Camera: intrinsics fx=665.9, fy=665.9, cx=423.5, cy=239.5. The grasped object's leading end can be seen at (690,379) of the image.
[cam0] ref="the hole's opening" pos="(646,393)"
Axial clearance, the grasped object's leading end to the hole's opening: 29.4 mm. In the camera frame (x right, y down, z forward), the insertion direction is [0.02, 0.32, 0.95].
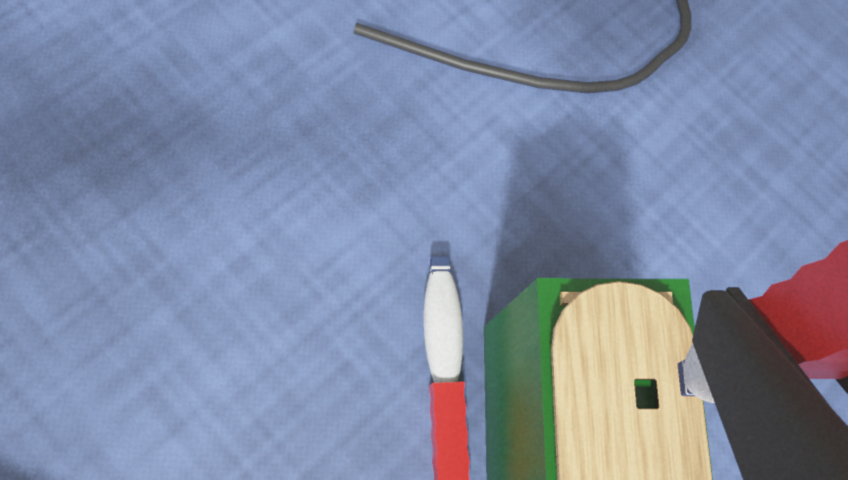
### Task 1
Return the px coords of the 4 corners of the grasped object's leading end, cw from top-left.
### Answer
(676,362), (701,362), (705,396), (680,396)

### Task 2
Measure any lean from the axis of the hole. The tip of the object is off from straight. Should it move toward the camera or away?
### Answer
toward

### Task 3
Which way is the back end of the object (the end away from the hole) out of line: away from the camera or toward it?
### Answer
Toward it

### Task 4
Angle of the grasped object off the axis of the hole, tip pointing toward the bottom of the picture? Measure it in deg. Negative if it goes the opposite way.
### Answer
1

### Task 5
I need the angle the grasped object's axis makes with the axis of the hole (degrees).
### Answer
3
